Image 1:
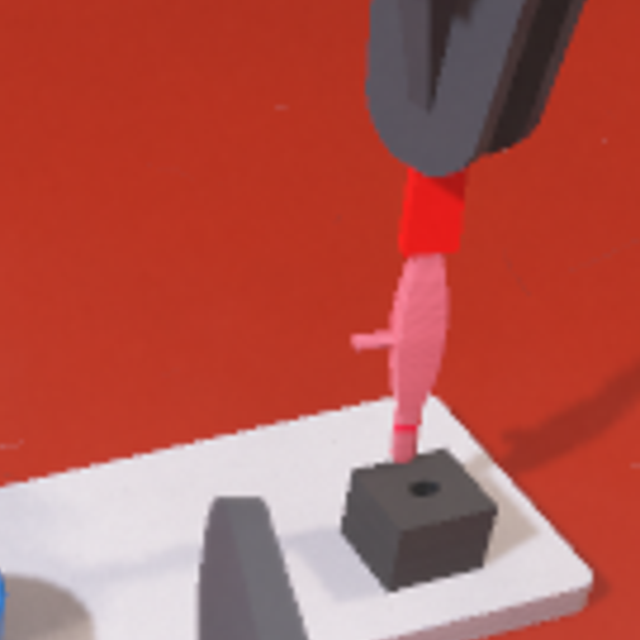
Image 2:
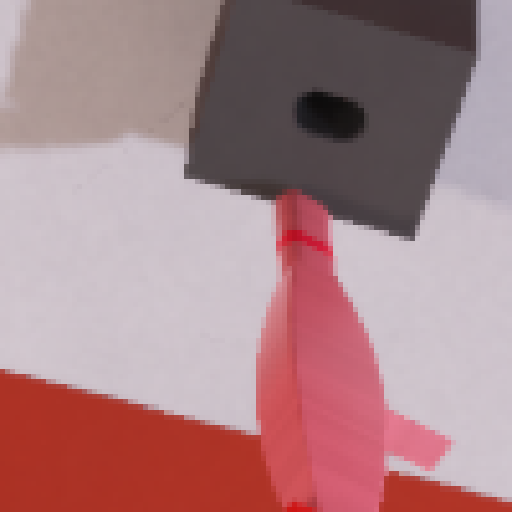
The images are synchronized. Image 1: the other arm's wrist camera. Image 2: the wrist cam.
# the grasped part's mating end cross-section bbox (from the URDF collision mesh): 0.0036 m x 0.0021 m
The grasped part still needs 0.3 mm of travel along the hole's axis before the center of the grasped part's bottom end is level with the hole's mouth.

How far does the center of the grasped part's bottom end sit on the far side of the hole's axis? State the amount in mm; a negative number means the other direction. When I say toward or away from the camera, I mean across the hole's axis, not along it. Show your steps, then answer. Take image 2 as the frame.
Image 2: tip at [300, 203], hole at [329, 117]
Image 1: tip at [402, 459], hole at [424, 488]
Let g be the gap along the axis, d the offset away from image 2's camera, and s the offset to the right in image 2
s ≈ -1.3 mm
In image 2 it looks 5.2 mm out along the axis: 0.46 g + 0.89 d + 0.01 s = 5.2
In image 1 it looks 3.1 mm out along the axis: 0.78 g + 0.39 d - 0.48 s = 3.1
Solving: g = 0.3 mm, d = 5.7 mm
=> 5.7
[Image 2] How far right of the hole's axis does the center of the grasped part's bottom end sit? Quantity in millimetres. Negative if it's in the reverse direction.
-1.3
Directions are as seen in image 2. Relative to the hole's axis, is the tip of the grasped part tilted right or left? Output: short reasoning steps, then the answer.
Tip at [300, 203]
30 mm back along its center line: [330, 494]
If it were straight, that would be at [277, 486]
The difference has a component of 53.1 px right
At about 19.23 px/mm, that's 53.1 / 19.23 = 2.8 mm
Its rear end leans asin(2.8 / 30) = 5° that way, so its tip points left
=> Left
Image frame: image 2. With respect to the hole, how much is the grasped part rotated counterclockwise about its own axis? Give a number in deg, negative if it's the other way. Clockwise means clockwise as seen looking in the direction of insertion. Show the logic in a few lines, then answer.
Across its tip, its midline runs from [283, 194] to [316, 212]
Matched to the hole, that would run from [281, 199] to [319, 207]
So it's rolled about 16° clockwise
=> -16
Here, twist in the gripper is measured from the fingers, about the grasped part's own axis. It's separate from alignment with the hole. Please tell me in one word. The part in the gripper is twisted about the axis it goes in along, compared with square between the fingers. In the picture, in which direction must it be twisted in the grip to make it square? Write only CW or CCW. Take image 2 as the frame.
CCW
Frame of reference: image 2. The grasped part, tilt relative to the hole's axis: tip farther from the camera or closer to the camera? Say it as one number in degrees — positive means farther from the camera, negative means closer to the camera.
-1
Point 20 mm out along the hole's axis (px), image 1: [452, 365]
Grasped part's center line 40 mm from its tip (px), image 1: [433, 209]
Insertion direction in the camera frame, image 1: [-0.02, 0.76, 0.65]
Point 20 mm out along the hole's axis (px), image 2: [317, 291]
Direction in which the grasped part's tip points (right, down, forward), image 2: [-0.08, -0.63, 0.77]
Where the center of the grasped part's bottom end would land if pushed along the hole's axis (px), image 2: [300, 201]
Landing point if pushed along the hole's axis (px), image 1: [402, 460]
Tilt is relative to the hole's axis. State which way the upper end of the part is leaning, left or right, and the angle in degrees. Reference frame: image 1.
Left, 4 degrees
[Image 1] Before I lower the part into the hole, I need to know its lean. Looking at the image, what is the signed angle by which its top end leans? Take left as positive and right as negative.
4°
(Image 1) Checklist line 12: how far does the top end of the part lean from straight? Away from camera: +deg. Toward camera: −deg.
-4°
